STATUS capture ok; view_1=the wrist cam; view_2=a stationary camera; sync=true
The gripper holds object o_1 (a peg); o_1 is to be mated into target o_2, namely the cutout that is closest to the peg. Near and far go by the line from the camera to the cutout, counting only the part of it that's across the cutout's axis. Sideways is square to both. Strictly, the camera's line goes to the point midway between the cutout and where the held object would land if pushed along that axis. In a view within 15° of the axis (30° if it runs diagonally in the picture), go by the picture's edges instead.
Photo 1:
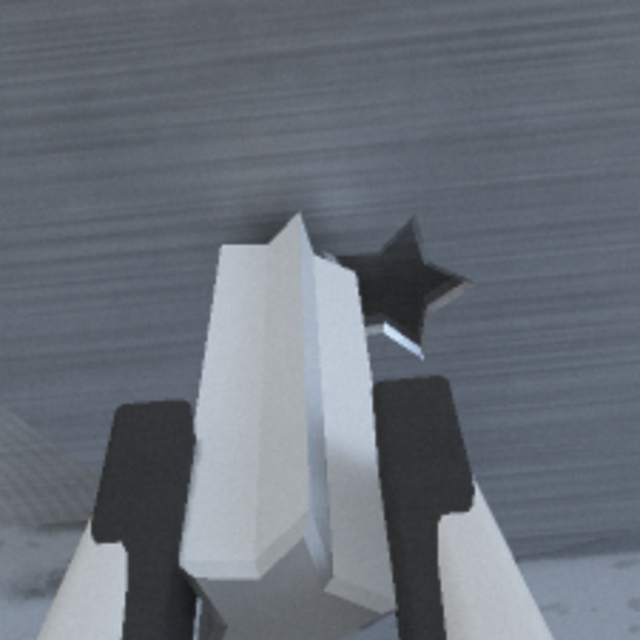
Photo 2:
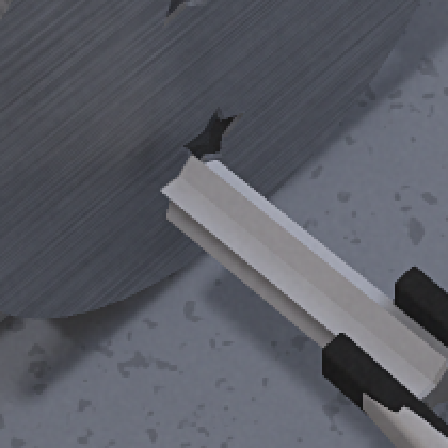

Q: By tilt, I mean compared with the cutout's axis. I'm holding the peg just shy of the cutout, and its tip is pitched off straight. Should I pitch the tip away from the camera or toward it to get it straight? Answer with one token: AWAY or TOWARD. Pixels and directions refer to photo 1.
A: TOWARD
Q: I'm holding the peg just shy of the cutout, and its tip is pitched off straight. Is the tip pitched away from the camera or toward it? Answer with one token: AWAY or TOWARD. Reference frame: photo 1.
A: AWAY
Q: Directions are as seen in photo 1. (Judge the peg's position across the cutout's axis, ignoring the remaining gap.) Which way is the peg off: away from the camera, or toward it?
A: toward
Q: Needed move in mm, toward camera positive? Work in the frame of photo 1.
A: -7.3 mm
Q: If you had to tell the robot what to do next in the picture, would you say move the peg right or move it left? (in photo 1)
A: I'd say move it right.
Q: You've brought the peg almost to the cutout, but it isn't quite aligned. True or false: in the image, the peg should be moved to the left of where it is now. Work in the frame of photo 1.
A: False
